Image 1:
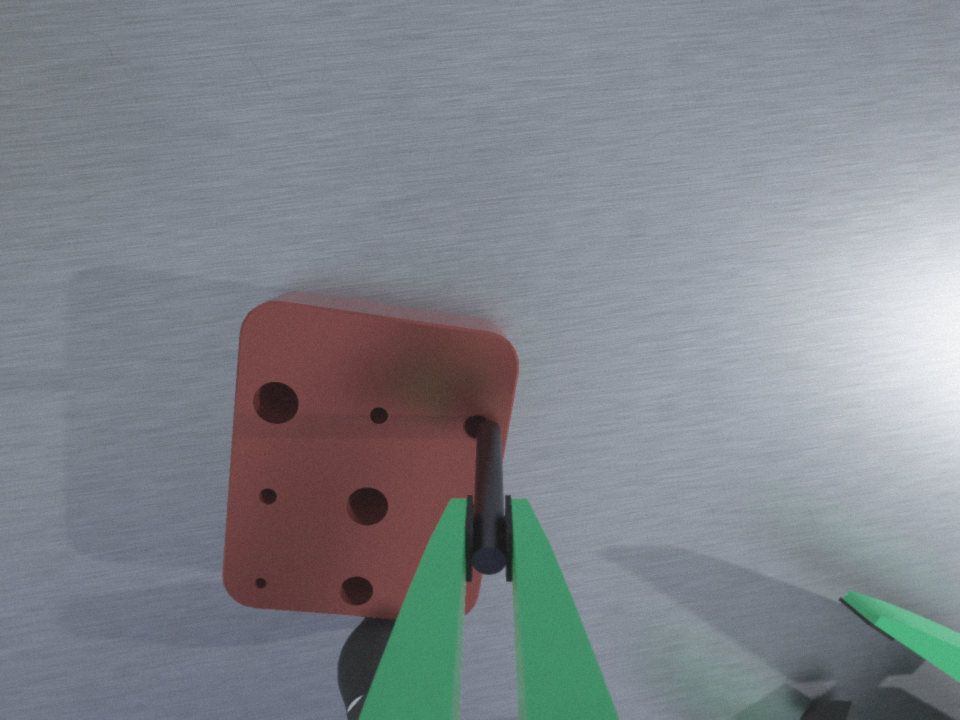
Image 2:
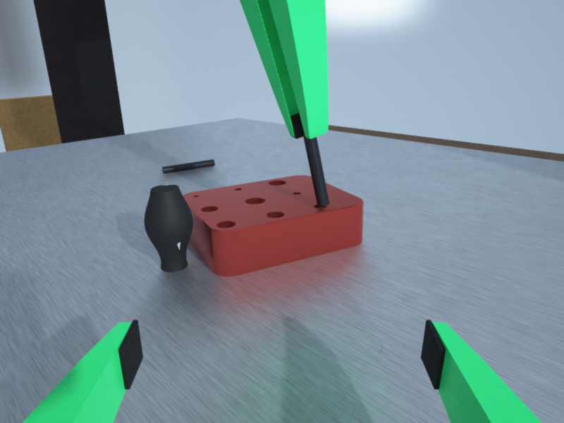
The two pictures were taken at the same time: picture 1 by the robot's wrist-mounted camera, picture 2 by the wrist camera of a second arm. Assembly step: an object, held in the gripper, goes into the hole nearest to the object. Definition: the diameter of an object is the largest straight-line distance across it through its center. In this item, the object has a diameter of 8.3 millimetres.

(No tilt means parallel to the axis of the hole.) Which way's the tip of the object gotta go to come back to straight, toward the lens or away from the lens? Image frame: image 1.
Away

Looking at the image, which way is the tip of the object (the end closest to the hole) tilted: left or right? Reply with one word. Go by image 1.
right

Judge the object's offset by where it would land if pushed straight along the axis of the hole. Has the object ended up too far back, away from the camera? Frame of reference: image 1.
Yes

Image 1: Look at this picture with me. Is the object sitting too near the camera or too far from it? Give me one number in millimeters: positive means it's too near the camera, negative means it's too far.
-1 mm

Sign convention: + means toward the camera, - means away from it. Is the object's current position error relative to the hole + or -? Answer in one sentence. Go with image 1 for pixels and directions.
The error is -.

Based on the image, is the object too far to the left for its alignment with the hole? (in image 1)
No
